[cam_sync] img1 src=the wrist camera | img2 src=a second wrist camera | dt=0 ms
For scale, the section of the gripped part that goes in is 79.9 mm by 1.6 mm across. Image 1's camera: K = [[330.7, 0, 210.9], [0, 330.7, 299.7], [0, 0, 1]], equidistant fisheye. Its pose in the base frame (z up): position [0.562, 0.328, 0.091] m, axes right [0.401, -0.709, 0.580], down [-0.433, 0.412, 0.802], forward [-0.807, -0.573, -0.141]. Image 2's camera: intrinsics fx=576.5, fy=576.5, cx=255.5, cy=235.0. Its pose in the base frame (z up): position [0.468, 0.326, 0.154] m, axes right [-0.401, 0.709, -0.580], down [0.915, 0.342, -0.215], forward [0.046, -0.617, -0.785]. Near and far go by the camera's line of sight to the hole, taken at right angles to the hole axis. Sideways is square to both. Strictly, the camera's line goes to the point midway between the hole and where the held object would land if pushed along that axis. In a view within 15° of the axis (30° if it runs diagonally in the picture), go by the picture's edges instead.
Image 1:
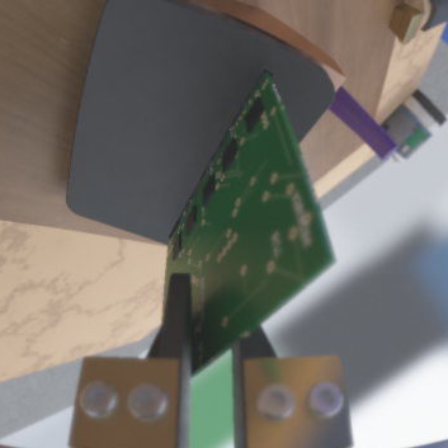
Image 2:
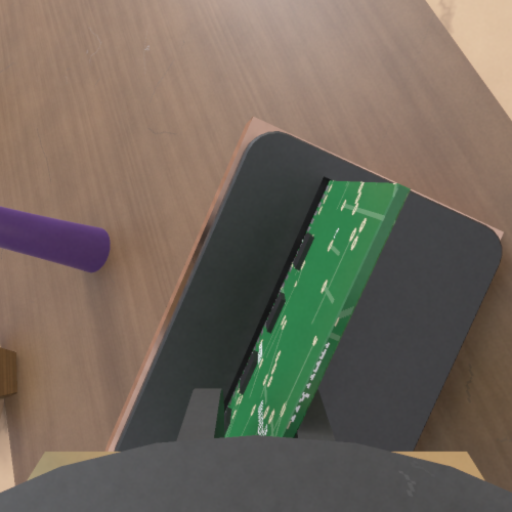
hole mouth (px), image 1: [208, 170]
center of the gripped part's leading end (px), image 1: [207, 173]
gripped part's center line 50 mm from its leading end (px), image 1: [207, 303]
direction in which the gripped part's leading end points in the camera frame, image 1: [-0.01, -0.86, 0.52]
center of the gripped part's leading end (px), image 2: [261, 339]
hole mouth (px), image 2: [259, 335]
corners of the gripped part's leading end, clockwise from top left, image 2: [326, 188], [332, 190], [200, 482], [194, 479]
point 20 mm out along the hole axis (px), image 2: [270, 362]
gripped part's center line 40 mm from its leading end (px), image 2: [262, 406]
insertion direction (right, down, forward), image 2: [-0.11, -0.10, 0.99]
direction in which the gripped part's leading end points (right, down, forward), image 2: [0.01, -0.10, 1.00]
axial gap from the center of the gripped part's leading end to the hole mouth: 2 mm
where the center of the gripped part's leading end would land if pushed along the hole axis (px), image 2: [260, 336]
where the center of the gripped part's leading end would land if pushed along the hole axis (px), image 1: [208, 170]
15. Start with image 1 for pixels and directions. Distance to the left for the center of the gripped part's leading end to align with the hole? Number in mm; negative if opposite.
0
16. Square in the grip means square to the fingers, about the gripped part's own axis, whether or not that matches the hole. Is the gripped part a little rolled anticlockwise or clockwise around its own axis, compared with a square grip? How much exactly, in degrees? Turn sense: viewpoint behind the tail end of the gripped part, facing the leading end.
clockwise, 24°
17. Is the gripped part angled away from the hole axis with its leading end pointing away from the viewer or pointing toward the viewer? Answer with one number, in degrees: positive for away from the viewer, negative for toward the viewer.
1
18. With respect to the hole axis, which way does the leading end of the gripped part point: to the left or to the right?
left
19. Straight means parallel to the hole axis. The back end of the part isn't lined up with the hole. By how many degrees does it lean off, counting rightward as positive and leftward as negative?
+7°
